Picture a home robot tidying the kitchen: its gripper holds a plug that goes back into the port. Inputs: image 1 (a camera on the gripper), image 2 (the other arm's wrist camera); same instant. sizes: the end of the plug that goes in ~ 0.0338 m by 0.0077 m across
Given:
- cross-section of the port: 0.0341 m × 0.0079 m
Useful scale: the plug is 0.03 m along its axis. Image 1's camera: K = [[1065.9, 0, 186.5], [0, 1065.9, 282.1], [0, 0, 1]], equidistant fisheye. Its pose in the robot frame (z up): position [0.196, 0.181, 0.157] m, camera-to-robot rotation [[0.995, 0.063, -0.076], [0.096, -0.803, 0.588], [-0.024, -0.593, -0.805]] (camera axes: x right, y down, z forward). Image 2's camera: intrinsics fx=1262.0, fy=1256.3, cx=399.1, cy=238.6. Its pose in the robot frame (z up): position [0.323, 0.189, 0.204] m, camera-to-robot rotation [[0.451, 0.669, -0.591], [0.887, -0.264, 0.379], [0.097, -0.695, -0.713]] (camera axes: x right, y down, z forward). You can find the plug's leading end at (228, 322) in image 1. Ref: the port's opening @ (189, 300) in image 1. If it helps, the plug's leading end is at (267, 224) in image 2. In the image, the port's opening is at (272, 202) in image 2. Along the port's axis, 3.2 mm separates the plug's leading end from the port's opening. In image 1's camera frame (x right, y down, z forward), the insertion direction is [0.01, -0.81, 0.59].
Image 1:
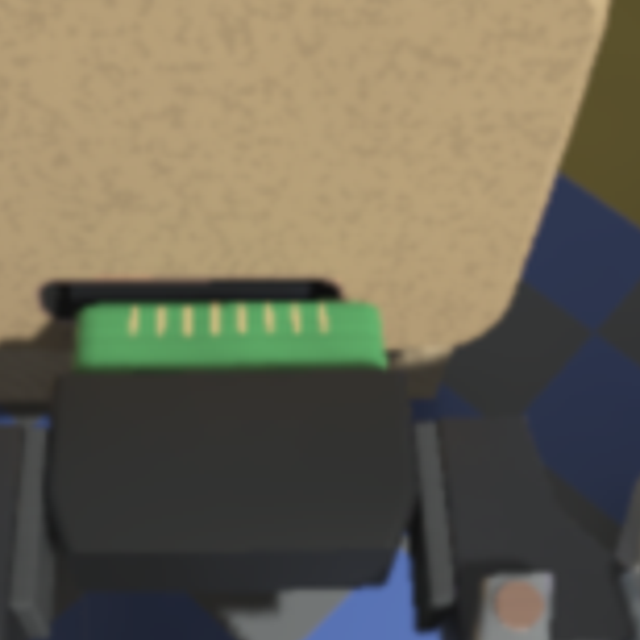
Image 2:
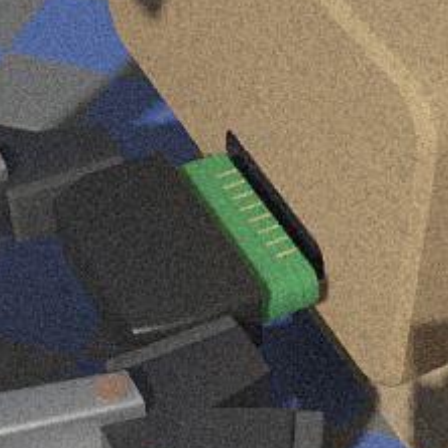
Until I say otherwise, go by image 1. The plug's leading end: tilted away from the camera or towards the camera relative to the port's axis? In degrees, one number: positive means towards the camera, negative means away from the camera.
0
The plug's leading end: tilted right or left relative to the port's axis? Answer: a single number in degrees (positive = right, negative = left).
0
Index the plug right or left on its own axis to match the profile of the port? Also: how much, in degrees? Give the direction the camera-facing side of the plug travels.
1° right
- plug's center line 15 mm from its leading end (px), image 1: (230, 442)
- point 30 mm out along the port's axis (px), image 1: (186, 547)
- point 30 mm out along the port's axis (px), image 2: (99, 262)
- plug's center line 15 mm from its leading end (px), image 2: (182, 255)
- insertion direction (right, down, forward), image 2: [0.84, -0.32, 0.43]
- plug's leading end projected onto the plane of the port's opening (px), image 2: (285, 218)
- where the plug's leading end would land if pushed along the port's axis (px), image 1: (228, 298)
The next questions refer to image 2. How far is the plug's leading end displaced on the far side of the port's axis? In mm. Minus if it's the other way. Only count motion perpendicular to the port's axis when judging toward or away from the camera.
-3
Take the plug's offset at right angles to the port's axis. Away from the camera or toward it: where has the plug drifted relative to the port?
Toward it
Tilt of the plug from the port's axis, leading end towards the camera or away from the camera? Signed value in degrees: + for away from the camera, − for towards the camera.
0
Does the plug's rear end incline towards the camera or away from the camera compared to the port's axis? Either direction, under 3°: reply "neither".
neither
